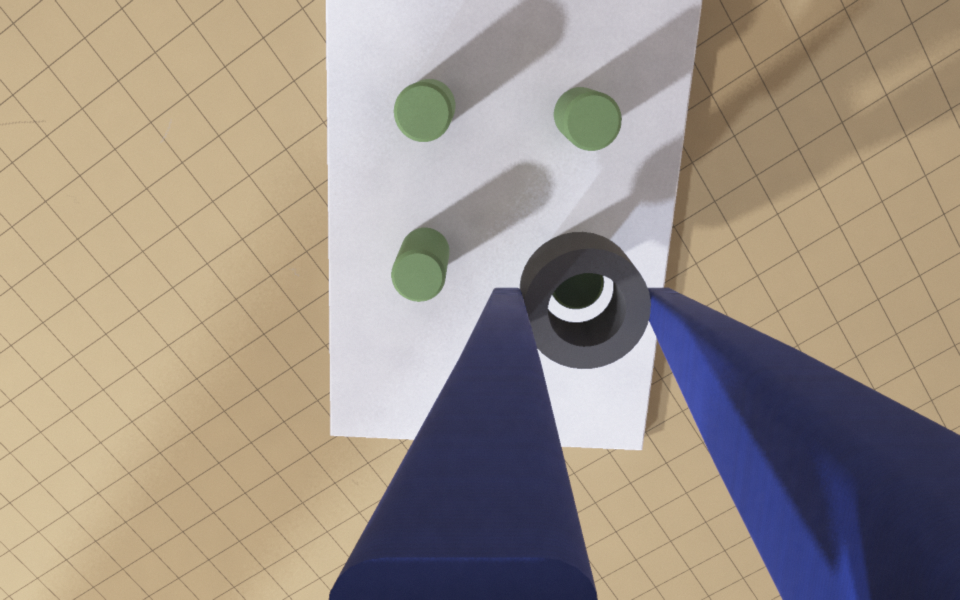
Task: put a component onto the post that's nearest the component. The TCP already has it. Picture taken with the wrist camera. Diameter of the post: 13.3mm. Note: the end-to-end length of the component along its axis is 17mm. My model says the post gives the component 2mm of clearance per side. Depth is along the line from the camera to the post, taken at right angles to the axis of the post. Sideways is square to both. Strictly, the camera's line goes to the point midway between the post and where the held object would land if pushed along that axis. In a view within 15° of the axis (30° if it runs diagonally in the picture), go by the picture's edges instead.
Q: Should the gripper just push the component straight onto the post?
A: Yes. It's lined up and straight, so guide it straight on.

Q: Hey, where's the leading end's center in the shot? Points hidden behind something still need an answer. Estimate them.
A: (577, 288)

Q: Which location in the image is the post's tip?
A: (577, 284)

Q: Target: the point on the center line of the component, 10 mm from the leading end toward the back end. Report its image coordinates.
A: (583, 301)

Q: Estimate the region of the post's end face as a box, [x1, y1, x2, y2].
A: [553, 261, 601, 307]

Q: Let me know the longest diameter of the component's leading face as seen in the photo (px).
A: 117

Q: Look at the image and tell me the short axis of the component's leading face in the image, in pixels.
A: 109

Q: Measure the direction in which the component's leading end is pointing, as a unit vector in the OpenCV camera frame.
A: [0.00, -0.31, 0.95]

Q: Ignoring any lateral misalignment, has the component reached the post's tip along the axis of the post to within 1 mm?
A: yes

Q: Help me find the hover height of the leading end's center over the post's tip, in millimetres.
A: 0

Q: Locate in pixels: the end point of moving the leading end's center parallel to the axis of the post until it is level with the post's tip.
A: (577, 288)
